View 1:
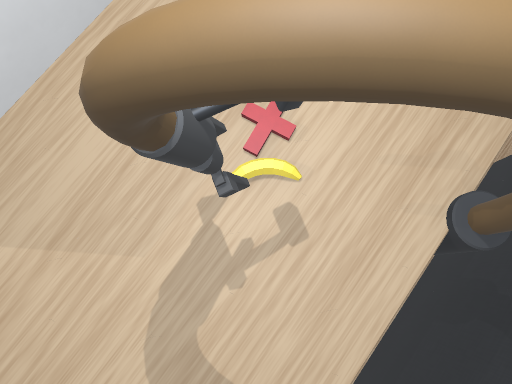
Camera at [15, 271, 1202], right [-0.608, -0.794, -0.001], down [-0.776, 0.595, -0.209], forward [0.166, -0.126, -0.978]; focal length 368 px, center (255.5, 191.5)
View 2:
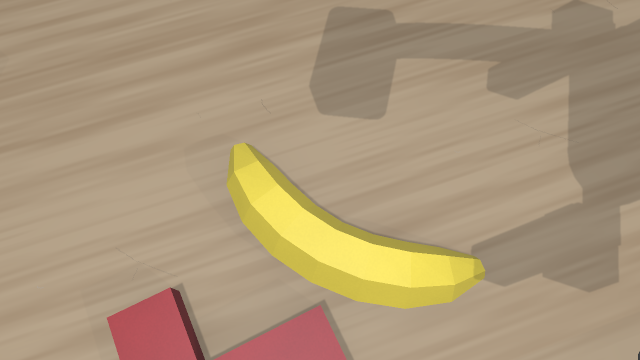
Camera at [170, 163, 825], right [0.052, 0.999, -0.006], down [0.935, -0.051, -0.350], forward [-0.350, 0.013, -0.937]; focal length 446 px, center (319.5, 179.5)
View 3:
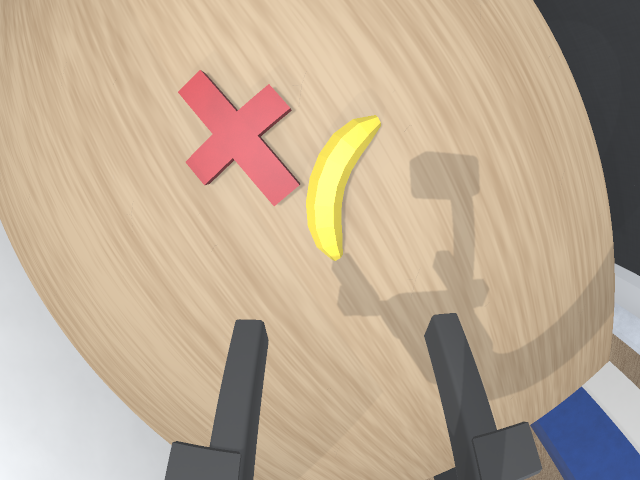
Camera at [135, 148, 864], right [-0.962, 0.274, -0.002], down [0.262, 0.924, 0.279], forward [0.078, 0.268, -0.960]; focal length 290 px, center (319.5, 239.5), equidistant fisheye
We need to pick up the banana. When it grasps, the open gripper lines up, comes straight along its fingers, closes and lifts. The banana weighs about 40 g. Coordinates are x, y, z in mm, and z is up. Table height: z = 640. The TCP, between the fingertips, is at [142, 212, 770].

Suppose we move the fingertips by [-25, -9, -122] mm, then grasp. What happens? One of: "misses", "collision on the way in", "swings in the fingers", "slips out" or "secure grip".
collision on the way in
